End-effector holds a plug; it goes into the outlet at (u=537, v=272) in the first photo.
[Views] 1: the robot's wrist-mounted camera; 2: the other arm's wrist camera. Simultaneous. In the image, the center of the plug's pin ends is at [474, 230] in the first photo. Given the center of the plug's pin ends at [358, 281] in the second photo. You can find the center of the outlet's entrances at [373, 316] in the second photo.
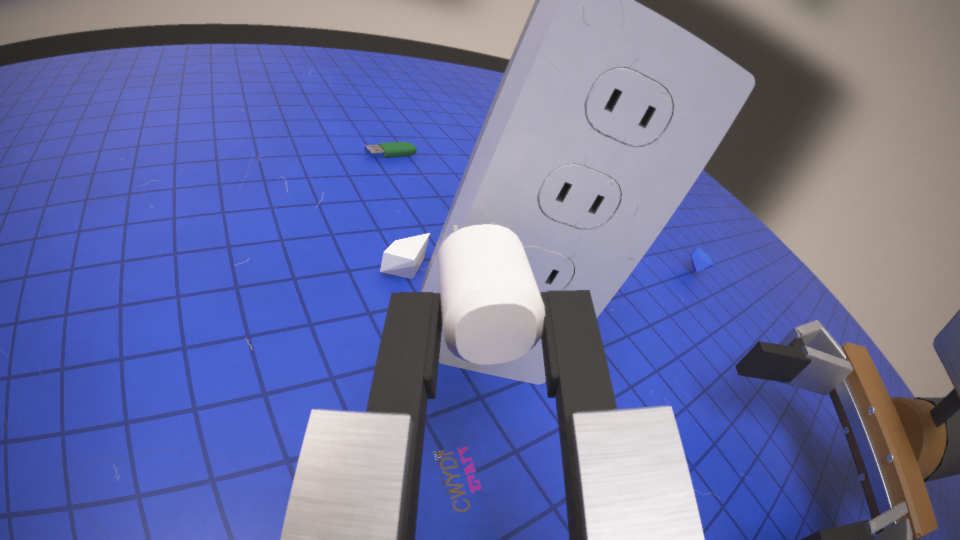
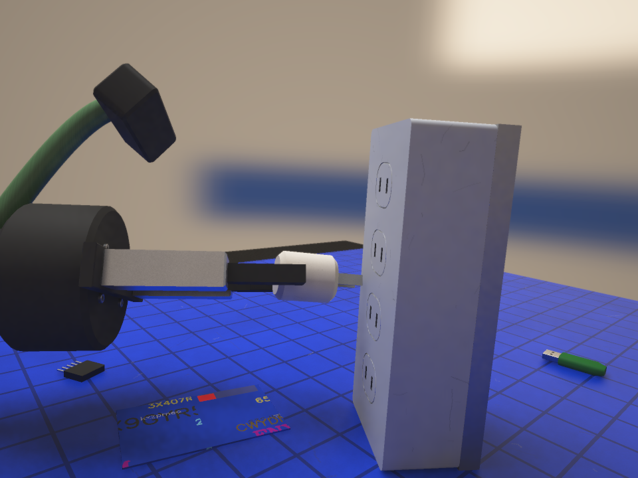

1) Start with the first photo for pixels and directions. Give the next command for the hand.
Swing the plug's tail end 7.9 degrees to the left and 2.1 degrees away from the viewer, pivoting on its leading end. Roll it 21.6 degrees clockwise, as seen from its tail end. Shift the plug 21.7 mm to the right and 22.9 mm away from the viewer. Then push it straight in.
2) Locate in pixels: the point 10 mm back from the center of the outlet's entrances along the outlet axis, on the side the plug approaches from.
[539, 290]
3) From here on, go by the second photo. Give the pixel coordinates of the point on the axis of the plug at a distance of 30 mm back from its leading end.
[310, 277]
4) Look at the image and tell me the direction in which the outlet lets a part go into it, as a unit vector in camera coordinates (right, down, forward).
[0.99, 0.03, 0.14]
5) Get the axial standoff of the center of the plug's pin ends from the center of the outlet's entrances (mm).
2.3 mm
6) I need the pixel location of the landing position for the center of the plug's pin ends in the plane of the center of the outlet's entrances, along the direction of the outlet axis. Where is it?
[362, 281]
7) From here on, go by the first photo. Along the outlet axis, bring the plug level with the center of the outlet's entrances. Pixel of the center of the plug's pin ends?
[474, 226]
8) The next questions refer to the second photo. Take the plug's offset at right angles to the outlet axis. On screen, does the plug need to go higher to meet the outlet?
No
